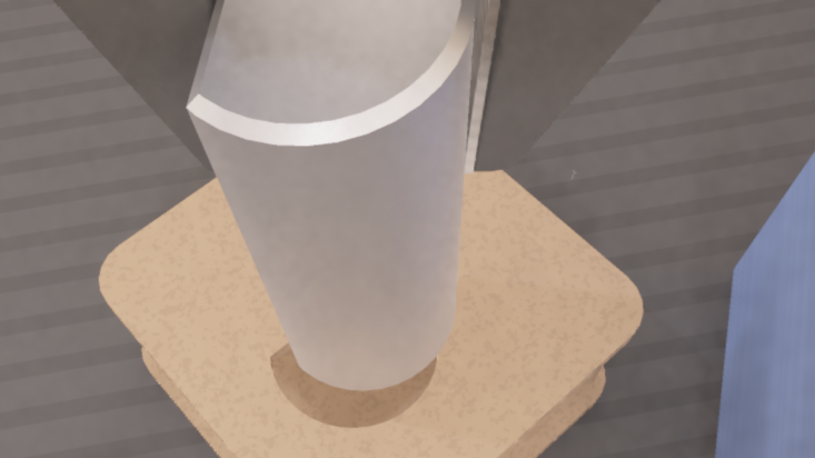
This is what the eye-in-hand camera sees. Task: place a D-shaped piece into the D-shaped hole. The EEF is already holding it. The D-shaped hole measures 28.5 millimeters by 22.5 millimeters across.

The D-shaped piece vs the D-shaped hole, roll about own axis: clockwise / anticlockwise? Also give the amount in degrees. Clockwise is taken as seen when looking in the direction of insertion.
39° anticlockwise

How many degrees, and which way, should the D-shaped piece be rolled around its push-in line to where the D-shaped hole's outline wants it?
39° clockwise.

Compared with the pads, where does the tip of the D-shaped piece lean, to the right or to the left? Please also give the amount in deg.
4° right

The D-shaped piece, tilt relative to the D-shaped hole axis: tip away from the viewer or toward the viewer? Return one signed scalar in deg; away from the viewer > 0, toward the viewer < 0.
5

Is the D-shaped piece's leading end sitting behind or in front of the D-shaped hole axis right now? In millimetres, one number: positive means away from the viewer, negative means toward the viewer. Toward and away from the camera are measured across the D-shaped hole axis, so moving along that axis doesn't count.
0.4

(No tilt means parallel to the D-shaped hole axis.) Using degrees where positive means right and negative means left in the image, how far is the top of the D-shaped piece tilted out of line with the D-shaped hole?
-3°

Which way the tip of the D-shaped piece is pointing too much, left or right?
It points too much to the right.

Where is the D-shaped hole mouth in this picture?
(353, 347)

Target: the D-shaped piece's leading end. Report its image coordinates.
(364, 305)

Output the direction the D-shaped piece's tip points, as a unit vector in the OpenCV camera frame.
[0.07, 0.38, 0.92]

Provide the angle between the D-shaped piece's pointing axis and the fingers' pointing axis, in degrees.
9

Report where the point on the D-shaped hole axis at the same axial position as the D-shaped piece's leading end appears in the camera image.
(349, 309)

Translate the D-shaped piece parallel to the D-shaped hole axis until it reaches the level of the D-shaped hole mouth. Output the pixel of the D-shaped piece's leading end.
(366, 344)

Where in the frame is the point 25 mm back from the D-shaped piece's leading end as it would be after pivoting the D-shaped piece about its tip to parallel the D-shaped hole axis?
(359, 219)
